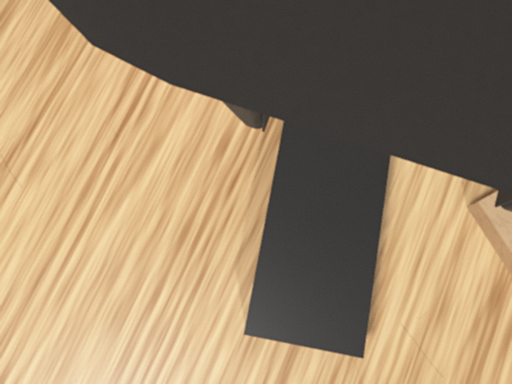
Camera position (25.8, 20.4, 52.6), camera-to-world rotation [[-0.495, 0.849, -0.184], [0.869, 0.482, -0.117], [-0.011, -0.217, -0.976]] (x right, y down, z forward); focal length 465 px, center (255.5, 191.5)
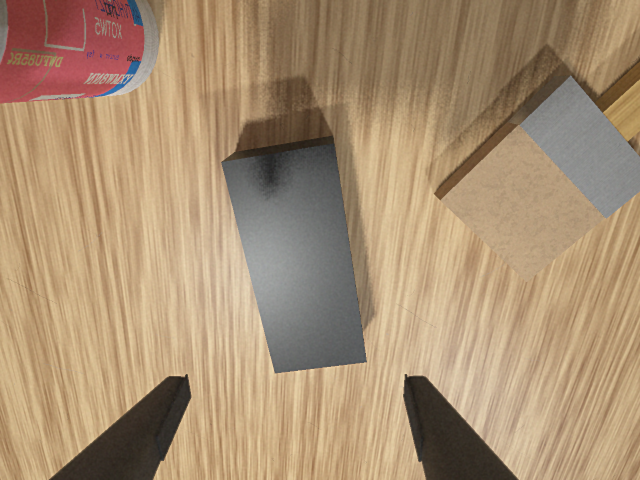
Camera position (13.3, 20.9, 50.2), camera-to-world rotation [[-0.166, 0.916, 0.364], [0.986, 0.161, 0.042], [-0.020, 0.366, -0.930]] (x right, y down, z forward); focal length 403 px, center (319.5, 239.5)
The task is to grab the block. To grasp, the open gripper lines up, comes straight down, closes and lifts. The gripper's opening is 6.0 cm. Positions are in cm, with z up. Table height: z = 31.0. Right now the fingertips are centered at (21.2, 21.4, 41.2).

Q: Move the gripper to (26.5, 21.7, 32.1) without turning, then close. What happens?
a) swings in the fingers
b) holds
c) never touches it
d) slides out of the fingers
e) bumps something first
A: e
